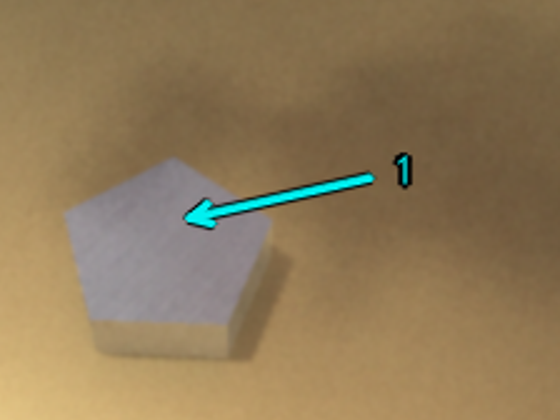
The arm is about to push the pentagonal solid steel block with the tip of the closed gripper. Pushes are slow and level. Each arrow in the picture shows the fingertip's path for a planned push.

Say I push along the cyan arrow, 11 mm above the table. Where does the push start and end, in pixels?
From (369, 178) to (190, 218)

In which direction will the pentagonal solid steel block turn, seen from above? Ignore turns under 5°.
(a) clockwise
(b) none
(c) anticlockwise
c
